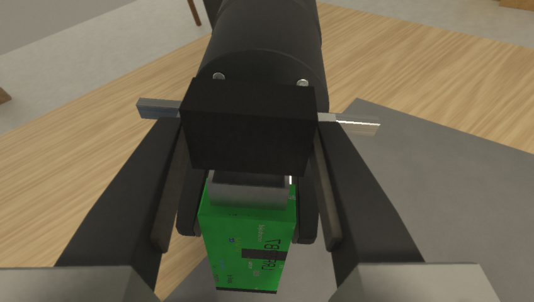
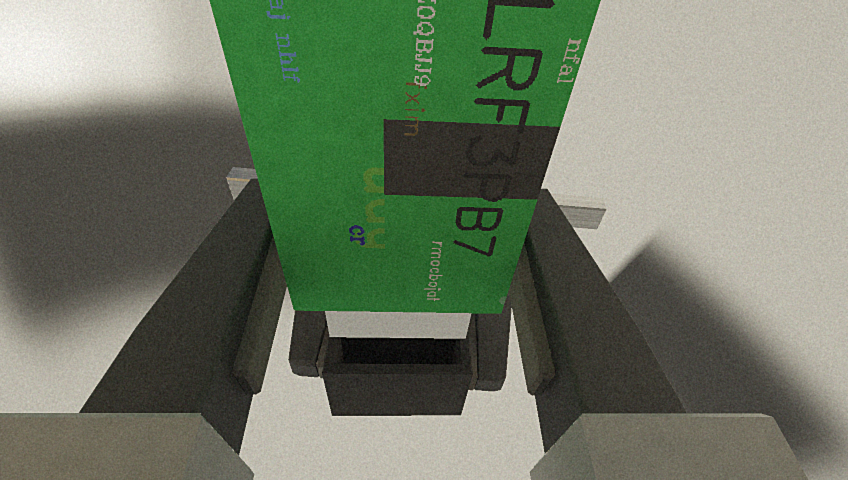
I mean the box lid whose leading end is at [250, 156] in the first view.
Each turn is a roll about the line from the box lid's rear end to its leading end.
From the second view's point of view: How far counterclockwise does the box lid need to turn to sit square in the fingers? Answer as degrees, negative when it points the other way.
-5
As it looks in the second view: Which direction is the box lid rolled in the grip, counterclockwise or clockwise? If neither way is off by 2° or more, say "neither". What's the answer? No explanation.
Counterclockwise
